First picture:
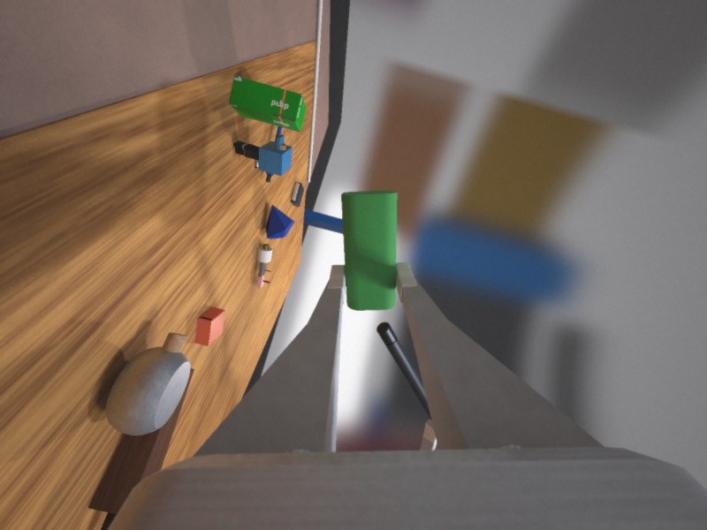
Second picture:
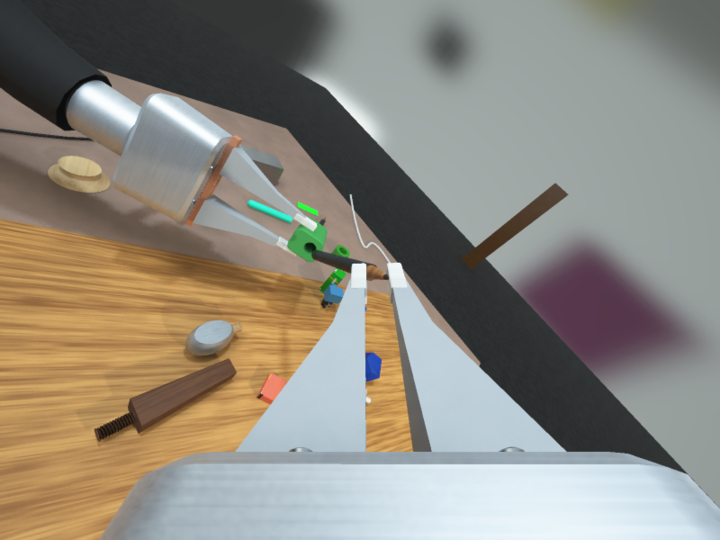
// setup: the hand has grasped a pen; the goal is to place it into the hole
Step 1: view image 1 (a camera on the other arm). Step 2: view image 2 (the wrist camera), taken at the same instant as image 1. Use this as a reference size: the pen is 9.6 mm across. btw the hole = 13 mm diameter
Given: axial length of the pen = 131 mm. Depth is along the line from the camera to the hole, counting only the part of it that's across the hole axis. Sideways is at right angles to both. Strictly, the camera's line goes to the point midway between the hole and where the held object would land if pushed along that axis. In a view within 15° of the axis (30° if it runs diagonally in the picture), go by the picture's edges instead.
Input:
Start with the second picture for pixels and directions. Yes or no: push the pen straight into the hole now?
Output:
No. Tilt the pen's back end 16° to the left and 21° further from the camera, pivoting on its leading end. Shift the pen 7.8 mm to the left and 5.5 mm further from the camera. Then guide it straight in.
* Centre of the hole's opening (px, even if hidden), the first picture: (370, 293)
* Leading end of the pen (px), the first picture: (382, 326)
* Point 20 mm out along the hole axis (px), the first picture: (371, 322)
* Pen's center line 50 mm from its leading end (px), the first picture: (409, 372)
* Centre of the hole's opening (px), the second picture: (310, 248)
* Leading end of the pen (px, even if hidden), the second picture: (316, 254)
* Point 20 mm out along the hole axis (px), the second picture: (307, 254)
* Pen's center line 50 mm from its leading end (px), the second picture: (334, 260)
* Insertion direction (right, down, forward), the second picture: [-0.05, -0.40, 0.92]
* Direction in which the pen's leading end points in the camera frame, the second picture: [-0.43, -0.14, 0.89]
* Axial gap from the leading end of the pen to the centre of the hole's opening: 26.7 mm
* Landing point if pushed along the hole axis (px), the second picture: (318, 246)
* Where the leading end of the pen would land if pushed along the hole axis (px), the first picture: (382, 289)
